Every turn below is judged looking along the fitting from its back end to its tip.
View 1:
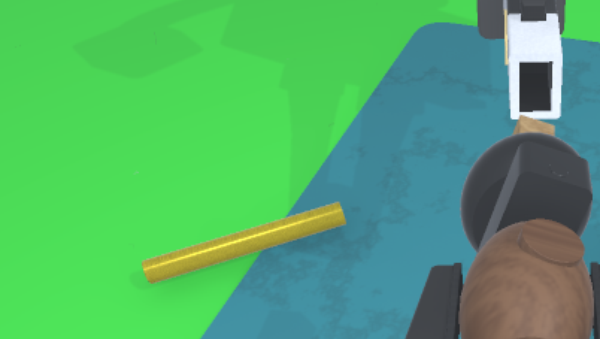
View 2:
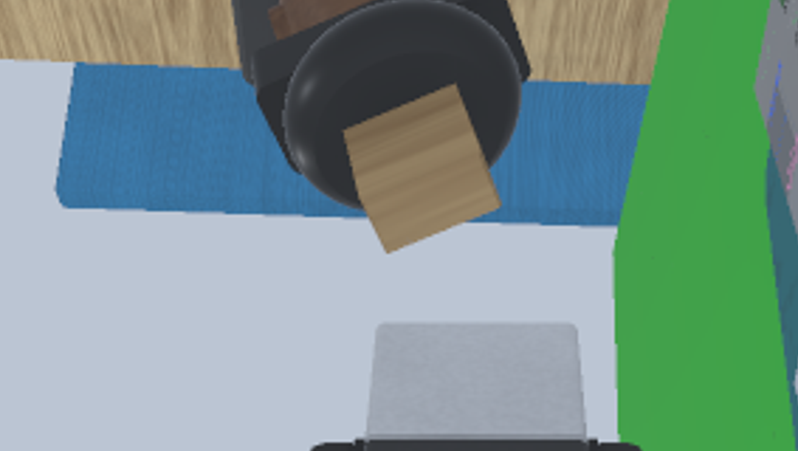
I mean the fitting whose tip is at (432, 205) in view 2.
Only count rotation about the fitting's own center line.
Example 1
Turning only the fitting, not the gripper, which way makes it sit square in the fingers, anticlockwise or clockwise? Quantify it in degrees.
anticlockwise, 20°

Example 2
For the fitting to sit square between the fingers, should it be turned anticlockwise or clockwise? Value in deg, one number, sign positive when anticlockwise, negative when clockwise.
20
